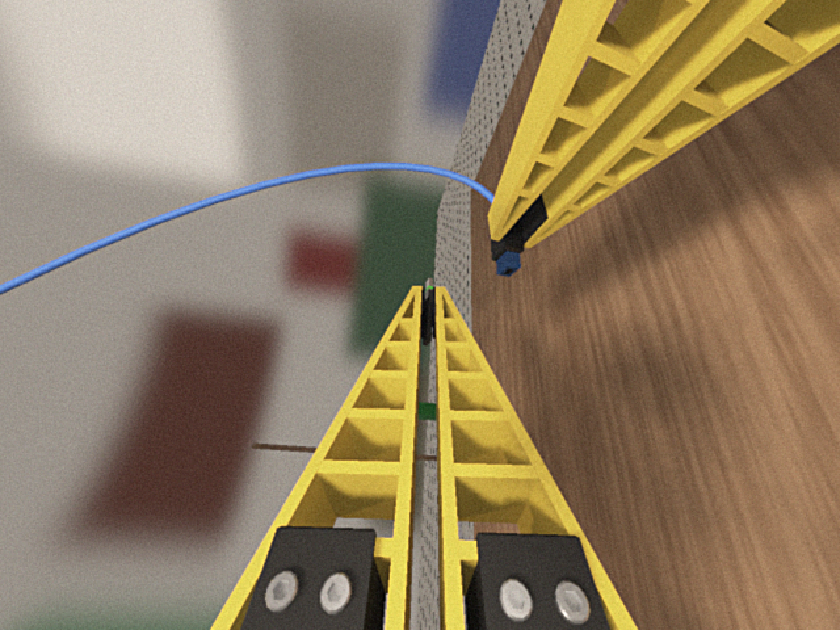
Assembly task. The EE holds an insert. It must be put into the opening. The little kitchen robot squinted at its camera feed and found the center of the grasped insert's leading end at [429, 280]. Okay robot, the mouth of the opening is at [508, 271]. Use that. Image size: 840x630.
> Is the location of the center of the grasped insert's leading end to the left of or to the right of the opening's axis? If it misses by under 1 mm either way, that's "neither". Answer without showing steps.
Left
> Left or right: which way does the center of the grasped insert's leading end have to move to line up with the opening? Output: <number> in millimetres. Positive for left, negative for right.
-34.7
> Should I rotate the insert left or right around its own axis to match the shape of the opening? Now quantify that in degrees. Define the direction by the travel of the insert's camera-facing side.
Hard to tell from this view: probably between 25 degrees left and 34 degrees right. A closer look or another angle would help.
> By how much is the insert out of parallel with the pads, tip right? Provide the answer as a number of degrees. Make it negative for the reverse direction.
2
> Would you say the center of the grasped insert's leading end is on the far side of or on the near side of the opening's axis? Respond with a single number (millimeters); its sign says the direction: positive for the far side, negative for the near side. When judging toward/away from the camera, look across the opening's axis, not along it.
0.0
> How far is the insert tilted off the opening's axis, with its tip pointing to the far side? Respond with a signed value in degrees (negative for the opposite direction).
2
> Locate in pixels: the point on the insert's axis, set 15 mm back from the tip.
[428, 310]
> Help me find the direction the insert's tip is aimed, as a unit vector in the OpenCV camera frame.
[0.05, -0.92, 0.39]
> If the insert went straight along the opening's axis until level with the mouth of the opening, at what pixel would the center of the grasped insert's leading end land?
[430, 275]
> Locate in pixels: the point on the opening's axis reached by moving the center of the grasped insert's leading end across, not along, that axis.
[509, 277]
